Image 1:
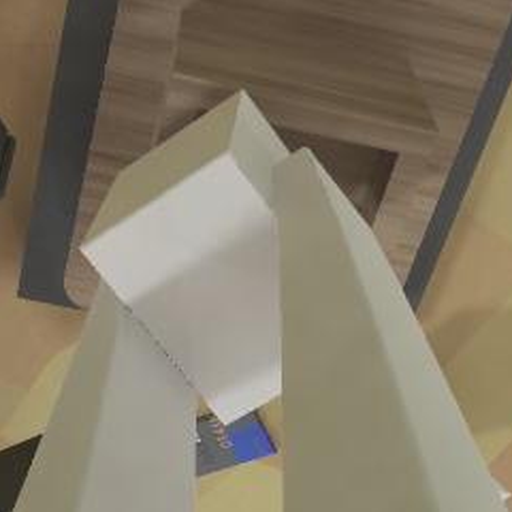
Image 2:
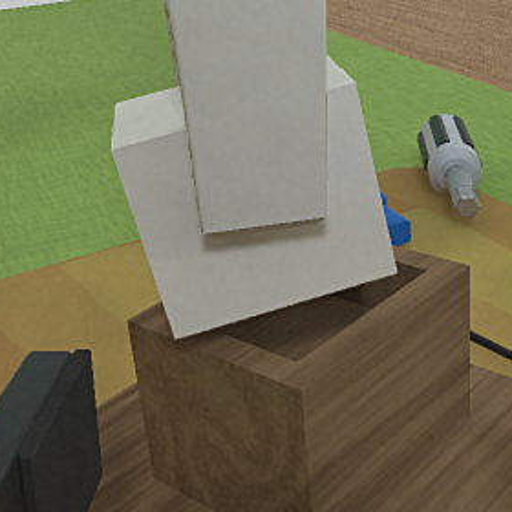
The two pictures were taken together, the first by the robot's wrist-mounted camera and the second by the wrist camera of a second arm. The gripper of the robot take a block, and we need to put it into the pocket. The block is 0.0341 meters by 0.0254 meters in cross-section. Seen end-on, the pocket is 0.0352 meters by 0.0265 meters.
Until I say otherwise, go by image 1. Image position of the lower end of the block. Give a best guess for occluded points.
(240, 210)

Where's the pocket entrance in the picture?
(279, 196)

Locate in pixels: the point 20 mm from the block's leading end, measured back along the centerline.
(232, 262)

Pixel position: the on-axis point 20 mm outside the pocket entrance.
(284, 261)

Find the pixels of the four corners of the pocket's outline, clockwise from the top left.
(197, 107), (399, 152), (353, 277), (164, 238)

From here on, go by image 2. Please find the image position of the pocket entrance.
(304, 291)

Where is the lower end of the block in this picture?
(275, 273)

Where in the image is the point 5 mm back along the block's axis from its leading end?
(268, 245)

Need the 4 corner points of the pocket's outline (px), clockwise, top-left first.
(173, 314), (310, 237), (427, 270), (297, 362)

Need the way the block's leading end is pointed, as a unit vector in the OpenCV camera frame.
[0.22, 0.90, 0.39]

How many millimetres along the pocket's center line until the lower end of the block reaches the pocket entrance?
7 mm

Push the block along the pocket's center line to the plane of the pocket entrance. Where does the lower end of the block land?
(279, 309)

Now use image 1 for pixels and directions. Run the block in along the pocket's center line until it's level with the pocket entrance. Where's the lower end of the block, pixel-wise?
(240, 190)

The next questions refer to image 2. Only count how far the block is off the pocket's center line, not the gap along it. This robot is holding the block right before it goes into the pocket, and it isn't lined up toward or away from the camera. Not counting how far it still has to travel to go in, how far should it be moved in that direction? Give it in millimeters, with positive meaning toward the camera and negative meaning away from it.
-5 mm

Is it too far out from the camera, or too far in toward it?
Too far in toward the camera, 5 mm.

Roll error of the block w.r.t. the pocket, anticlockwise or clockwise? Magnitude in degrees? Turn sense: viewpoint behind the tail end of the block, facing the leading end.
40° clockwise

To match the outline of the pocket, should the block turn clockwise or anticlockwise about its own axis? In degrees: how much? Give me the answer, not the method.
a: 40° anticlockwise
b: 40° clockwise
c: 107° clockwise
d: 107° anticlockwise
a

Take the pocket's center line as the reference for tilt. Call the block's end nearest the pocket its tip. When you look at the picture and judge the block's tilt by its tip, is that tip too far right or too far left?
The tip is too far right.

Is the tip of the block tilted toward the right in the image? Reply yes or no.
yes

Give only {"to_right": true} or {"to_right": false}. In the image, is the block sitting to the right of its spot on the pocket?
{"to_right": false}

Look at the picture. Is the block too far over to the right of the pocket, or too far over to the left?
left

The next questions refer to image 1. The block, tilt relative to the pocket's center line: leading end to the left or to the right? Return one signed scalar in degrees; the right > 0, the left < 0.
4

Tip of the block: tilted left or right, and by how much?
Right by 4°
